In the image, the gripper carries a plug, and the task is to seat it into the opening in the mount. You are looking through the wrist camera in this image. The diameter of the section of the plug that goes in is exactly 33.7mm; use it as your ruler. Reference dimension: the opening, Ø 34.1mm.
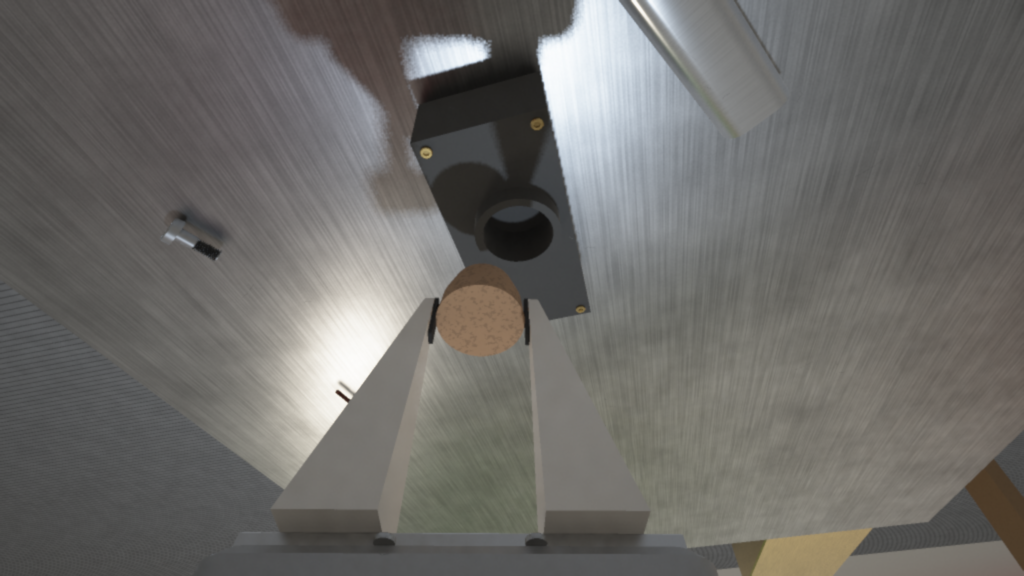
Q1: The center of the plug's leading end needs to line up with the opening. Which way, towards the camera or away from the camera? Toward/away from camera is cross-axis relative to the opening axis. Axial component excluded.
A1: towards

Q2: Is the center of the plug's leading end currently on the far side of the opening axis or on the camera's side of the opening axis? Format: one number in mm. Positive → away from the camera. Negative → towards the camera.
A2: 5.7

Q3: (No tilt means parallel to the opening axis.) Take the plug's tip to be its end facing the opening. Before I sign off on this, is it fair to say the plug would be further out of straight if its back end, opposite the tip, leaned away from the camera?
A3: No

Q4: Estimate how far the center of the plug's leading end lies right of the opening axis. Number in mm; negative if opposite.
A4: -17.0

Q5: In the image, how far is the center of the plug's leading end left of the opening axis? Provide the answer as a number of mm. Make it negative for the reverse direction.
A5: 17.0

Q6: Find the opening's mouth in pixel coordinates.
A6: (518, 235)

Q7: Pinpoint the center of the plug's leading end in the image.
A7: (482, 289)

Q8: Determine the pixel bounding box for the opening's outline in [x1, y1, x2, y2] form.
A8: [482, 206, 553, 261]

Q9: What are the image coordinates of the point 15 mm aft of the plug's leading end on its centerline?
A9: (481, 309)

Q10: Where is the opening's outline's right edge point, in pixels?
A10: (553, 234)

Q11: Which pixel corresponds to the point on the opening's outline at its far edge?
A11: (518, 261)

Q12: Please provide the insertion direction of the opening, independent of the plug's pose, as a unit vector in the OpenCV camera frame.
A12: [-0.04, -0.70, 0.71]

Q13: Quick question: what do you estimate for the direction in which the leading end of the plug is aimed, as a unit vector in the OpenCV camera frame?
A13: [-0.01, -0.54, 0.84]

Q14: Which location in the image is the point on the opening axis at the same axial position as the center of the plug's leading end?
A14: (521, 279)

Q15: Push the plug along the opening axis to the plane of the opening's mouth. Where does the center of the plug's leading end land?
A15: (483, 245)

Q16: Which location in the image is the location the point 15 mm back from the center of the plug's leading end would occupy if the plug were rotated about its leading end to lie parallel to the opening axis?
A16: (482, 314)
